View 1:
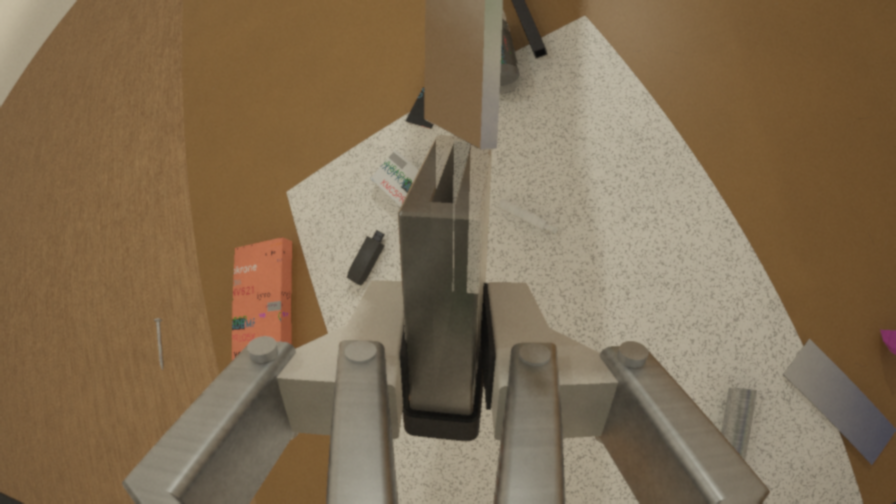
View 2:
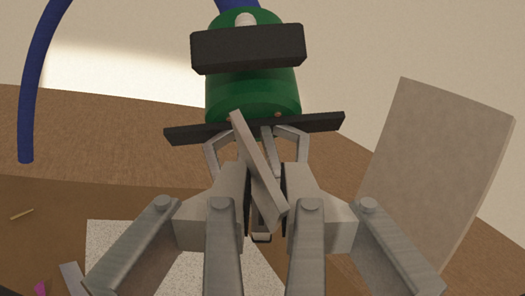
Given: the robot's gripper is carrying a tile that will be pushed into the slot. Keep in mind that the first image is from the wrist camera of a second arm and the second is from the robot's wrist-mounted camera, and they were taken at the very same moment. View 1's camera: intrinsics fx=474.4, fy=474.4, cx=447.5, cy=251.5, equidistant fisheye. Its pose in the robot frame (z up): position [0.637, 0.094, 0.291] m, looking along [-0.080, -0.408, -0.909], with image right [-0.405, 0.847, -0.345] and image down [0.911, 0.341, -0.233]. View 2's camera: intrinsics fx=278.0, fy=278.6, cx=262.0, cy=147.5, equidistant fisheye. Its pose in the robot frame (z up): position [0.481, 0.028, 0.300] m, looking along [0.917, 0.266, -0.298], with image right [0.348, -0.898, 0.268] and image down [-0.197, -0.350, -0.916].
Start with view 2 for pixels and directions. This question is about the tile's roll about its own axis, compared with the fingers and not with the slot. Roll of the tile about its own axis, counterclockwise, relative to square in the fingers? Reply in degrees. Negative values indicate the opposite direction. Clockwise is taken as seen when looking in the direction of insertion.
27
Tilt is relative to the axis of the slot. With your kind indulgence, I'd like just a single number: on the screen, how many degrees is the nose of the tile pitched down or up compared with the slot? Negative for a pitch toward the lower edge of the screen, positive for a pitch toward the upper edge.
+5°
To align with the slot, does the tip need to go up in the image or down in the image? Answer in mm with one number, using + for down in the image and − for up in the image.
-6
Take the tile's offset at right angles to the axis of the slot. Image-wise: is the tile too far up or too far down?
Too far down
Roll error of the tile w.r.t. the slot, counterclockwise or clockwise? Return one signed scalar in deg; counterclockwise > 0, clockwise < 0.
27
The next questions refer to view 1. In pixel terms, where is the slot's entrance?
[454, 166]
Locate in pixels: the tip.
[455, 132]
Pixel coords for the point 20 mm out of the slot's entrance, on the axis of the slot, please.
[455, 42]
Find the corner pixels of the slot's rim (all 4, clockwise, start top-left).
[454, 140], [470, 141], [454, 202], [431, 201]
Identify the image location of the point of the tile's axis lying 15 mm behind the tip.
[457, 44]
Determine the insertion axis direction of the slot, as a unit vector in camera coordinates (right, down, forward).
[0.00, 0.86, 0.51]
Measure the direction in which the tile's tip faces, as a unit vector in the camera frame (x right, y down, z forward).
[-0.02, 0.90, 0.43]
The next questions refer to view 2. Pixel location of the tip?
[262, 211]
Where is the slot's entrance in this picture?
[261, 201]
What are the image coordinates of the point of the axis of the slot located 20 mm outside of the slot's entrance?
[261, 191]
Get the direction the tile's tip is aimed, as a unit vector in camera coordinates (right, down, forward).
[0.01, 0.35, 0.94]
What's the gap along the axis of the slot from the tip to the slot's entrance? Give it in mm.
4 mm
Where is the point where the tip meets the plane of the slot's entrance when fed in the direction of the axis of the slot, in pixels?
[262, 212]
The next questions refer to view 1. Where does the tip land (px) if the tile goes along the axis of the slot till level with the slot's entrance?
[455, 153]
